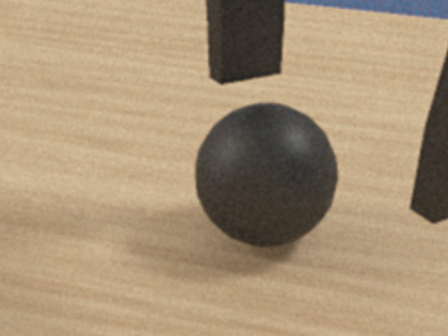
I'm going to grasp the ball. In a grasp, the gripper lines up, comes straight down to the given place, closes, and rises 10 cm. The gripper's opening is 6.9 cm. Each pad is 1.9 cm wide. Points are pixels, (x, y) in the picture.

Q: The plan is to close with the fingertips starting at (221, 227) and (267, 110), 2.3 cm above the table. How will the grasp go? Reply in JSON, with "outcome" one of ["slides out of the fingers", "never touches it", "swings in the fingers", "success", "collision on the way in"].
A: {"outcome": "success"}
